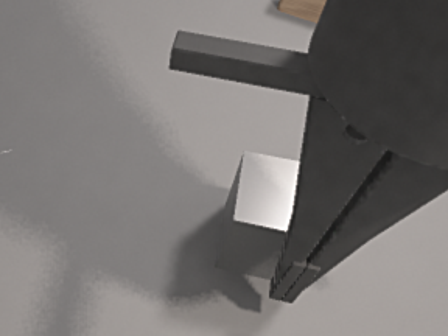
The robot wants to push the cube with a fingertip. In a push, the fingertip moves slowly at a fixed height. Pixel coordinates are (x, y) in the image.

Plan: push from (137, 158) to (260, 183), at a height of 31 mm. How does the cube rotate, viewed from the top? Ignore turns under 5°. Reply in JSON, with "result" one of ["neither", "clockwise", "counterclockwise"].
{"result": "clockwise"}
